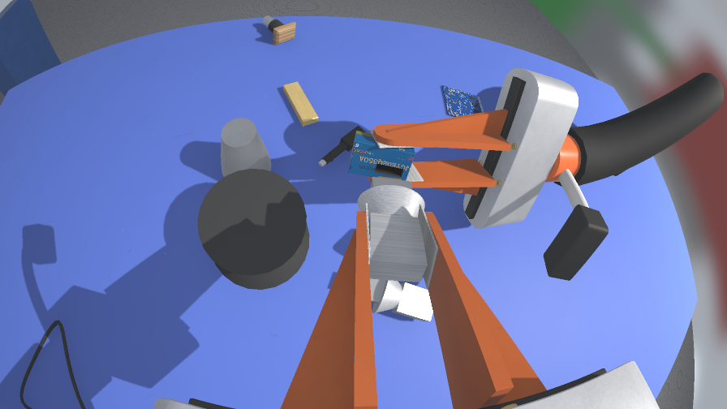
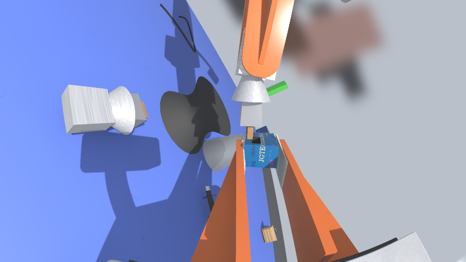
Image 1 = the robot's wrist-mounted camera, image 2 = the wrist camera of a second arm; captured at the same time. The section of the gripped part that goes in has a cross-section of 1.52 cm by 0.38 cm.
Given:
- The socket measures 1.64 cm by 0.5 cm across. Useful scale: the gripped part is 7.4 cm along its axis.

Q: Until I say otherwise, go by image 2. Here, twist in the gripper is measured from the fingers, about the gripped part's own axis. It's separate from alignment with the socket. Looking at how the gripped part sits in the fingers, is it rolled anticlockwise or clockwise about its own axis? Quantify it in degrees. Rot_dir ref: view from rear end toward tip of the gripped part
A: 5° clockwise
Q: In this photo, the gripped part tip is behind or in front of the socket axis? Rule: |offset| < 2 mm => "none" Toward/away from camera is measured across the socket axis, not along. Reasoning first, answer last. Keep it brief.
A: Image 2: tip at (249, 136), socket at (256, 139)
Image 1: tip at (389, 179), socket at (388, 170)
Let g be the gap along the axis, d the offset away from image 2's camera, and s the offset to the right in image 2
s ≈ -5.1 mm
In image 2 it looks 2.2 mm out along the axis: 0.96 g + 0.27 d + 0.01 s = 2.2
In image 1 it looks -0.3 mm across the axis (right is positive): -0.94 d + 0.33 s = -0.3
Solving: g = 2.8 mm, d = -1.5 mm
=> none
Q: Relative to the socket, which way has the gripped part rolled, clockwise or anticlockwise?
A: anticlockwise
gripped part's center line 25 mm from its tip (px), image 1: (391, 204)
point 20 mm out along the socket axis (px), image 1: (390, 188)
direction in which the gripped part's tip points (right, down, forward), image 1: [0.02, -0.61, 0.79]
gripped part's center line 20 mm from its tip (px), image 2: (250, 108)
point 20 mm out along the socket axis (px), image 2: (257, 112)
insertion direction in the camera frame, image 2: [-0.03, 0.98, 0.22]
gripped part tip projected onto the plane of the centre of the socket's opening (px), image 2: (248, 140)
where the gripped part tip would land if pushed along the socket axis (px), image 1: (389, 177)
